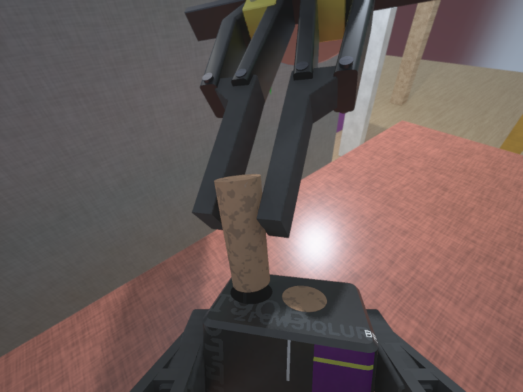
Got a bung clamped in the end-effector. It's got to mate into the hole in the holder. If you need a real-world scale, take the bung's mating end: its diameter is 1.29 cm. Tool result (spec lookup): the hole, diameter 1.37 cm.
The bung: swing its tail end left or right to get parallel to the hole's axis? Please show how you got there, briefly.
Tip at [251, 281]
30 mm back along its center line: [239, 190]
If it were straight, that would be at [251, 189]
The difference has a component of 12.0 px left
At about 3.35 px/mm, that's 12.0 / 3.35 = 3.6 mm
Its tail end leans asin(3.6 / 30) = 7° that way, so its tip points right
Answer: right
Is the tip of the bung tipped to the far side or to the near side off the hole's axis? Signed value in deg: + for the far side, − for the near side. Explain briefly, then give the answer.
If it were straight, the bung would be seen about 61° from end-on
It's seen about 59° from end-on
Its tail end leans 61 - 59 = 2° to the near side, so its tip points to the far side
Answer: +2
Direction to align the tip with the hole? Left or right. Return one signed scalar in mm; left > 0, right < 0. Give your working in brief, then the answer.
Tip at [251, 281], hole at [251, 291]
Gap along the axis ≈ 3.6 mm
Pushed straight in, it lands at [251, 291]
Its miss has a component of 0.0 px right
Scale that way ≈ 3.07 px/mm
Offset = 0.0 / 3.07 = 0.0 mm
Answer: 0.0
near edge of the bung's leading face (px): [251, 292]
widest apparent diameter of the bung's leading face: 37 px
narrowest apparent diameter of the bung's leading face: 20 px
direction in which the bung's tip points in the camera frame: [0.11, 0.97, 0.21]
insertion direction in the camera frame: [-0.01, 0.99, 0.17]
